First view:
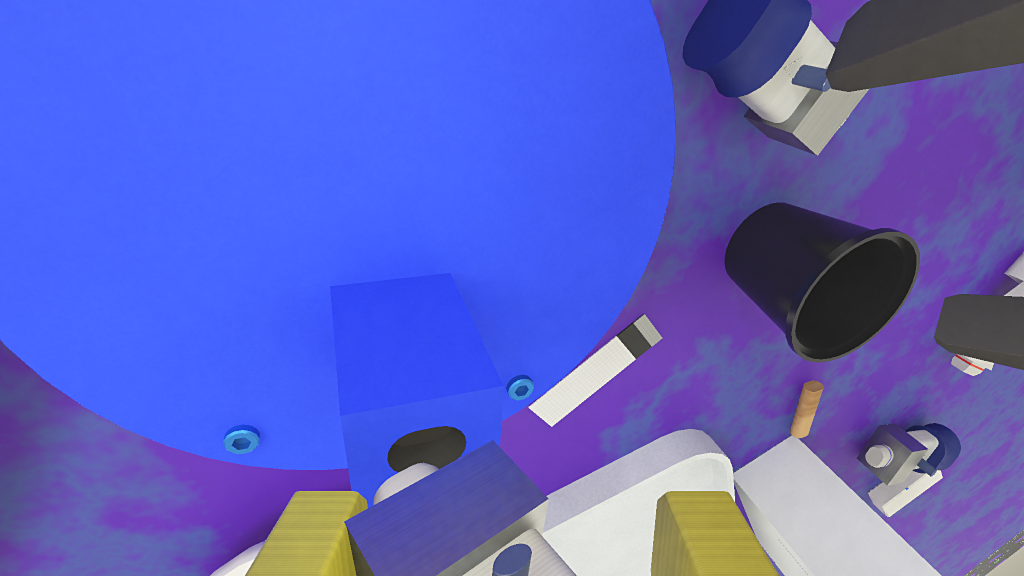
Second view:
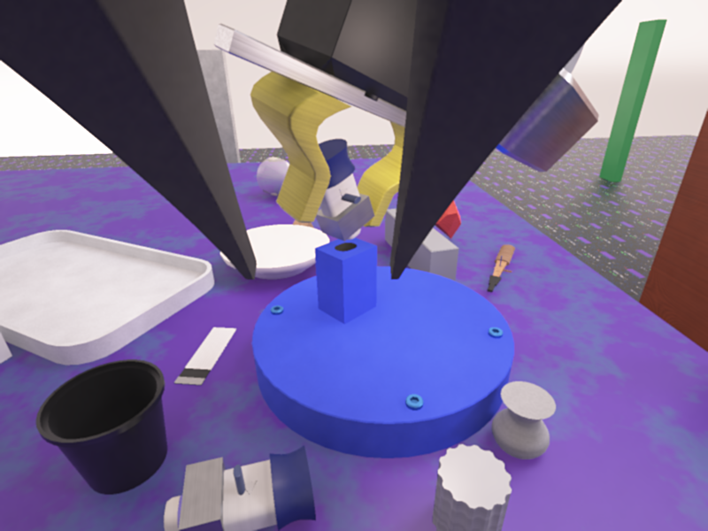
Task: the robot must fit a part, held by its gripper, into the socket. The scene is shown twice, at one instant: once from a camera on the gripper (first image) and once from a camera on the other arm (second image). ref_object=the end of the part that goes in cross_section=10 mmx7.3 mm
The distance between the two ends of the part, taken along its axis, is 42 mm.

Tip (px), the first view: (403, 486)
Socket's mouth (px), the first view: (427, 450)
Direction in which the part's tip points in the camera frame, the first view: [-0.62, -0.45, 0.64]
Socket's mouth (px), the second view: (345, 246)
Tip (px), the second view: (351, 234)
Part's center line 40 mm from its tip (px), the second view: (324, 156)
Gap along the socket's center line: 5.0 mm
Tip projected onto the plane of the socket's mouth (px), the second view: (352, 244)
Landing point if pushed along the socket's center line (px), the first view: (398, 457)

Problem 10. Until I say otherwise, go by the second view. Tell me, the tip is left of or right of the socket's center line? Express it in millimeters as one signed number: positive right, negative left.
2.9

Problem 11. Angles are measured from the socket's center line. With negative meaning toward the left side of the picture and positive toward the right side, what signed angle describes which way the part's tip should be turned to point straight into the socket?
-16°

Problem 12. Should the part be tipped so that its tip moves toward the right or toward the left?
Its tip should move toward the left.

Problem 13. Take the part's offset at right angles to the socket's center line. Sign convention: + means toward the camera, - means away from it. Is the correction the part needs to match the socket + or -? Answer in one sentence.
The correction is +.

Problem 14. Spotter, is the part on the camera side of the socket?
No

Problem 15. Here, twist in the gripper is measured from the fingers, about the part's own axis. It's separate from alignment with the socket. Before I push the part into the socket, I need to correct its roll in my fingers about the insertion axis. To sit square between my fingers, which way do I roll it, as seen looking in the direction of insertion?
Counterclockwise

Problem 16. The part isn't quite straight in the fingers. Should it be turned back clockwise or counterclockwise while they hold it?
It should be turned back counterclockwise, 6 degrees.

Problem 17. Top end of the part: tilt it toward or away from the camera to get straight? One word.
away

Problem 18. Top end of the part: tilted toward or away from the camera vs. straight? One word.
toward

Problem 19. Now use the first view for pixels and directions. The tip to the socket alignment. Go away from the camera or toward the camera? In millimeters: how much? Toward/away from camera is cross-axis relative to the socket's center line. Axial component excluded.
Away, 0.3 mm

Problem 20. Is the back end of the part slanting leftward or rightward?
It slants rightward.

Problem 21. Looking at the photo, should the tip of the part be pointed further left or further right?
It should be pointed further right.
